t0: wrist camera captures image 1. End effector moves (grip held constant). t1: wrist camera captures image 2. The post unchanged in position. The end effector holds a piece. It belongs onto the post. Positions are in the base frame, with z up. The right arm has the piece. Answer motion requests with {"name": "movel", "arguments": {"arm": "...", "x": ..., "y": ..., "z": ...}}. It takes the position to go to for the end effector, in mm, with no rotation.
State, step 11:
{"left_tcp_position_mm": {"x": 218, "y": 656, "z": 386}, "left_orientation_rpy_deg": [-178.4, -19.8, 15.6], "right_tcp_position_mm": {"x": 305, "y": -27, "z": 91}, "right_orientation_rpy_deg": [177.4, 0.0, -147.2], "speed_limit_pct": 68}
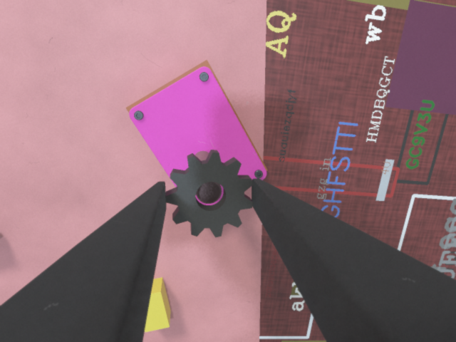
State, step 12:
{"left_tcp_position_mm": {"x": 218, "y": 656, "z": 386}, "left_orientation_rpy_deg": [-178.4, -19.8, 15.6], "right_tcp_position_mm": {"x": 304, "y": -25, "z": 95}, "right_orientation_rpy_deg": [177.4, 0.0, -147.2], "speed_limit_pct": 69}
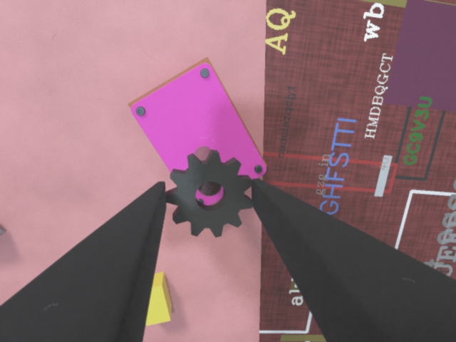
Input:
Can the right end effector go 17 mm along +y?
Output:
{"name": "movel", "arguments": {"arm": "right", "x": 304, "y": -8, "z": 95}}
